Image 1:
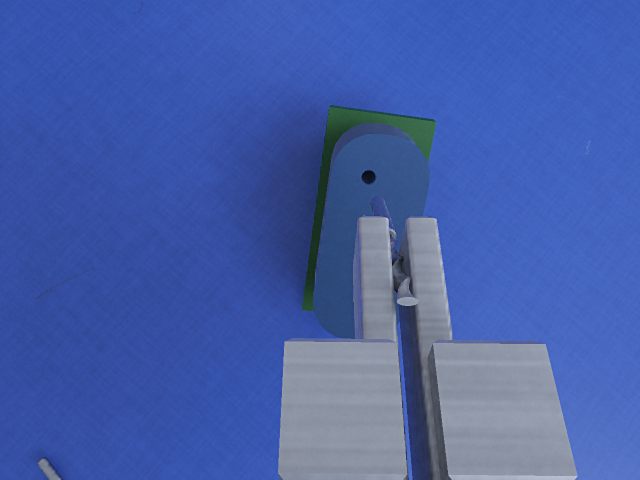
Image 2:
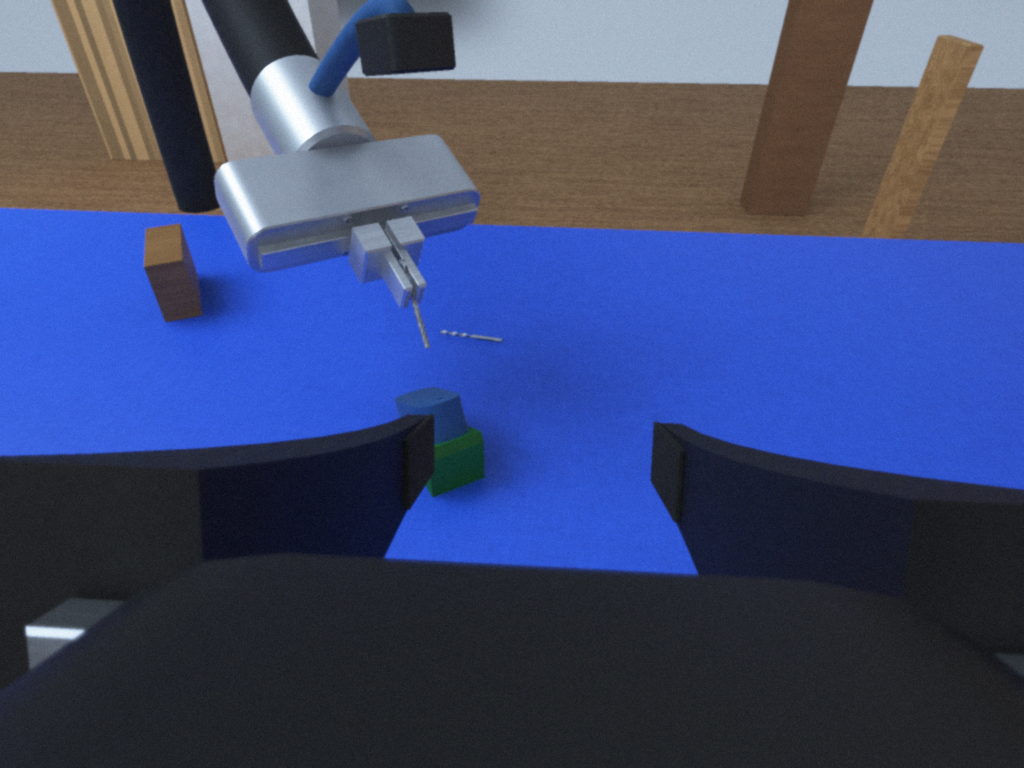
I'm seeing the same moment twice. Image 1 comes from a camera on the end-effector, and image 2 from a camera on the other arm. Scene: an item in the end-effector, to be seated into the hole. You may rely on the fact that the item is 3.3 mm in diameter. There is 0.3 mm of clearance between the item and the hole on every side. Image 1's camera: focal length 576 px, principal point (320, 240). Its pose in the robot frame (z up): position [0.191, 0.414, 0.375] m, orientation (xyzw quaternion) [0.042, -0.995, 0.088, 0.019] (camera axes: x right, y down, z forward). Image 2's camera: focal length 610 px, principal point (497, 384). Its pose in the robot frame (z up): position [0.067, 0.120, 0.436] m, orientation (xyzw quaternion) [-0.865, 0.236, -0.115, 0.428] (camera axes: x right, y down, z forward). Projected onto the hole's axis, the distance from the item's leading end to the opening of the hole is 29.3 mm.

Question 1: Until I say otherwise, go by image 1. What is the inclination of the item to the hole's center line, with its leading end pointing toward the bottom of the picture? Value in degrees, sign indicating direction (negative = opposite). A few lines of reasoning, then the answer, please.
Leading end at (377, 202)
30 mm back along its center line: (392, 251)
If it were straight, that would be at (389, 247)
The difference has a component of 4.1 px toward the bottom of the picture
At about 5.21 px/mm, that's 4.1 / 5.21 = 0.8 mm
Its back end leans asin(0.8 / 30) = 2° that way, so its leading end points toward the top of the picture
=> -2
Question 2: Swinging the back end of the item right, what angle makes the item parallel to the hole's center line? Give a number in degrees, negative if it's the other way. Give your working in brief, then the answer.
Leading end at (377, 202)
30 mm back along its center line: (392, 251)
If it were straight, that would be at (389, 247)
The difference has a component of 3.1 px right
At about 5.56 px/mm, that's 3.1 / 5.56 = 0.6 mm
Its back end leans asin(0.6 / 30) = 1° that way, so its leading end points left
=> -1
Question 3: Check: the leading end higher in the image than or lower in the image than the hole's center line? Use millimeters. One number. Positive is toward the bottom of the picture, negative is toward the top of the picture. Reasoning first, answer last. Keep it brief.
Leading end at (377, 202), hole at (368, 177)
Gap along the axis ≈ 29.3 mm
Pushed straight in, it lands at (370, 174)
Its miss has a component of 2.9 px toward the top of the picture
Scale that way ≈ 3.54 px/mm
Offset = 2.9 / 3.54 = 0.8 mm
=> -0.8
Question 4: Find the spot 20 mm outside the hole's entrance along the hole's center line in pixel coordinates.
(373, 195)
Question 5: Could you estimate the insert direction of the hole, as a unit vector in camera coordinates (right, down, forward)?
[0.02, -0.33, 0.94]
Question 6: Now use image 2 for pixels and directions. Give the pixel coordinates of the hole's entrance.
(440, 398)
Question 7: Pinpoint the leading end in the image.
(427, 348)
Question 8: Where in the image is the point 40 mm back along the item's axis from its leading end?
(407, 277)
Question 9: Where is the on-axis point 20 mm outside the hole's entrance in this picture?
(431, 364)
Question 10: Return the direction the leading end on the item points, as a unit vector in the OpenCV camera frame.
[0.26, 0.95, 0.17]
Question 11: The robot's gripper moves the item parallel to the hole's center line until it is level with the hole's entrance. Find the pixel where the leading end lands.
(440, 398)
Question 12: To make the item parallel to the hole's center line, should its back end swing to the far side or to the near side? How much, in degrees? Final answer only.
near side, 1 degree
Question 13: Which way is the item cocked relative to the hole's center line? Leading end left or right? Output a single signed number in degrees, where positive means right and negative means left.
+2
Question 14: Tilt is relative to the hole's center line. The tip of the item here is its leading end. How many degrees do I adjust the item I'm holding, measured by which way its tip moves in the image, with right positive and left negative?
-2°
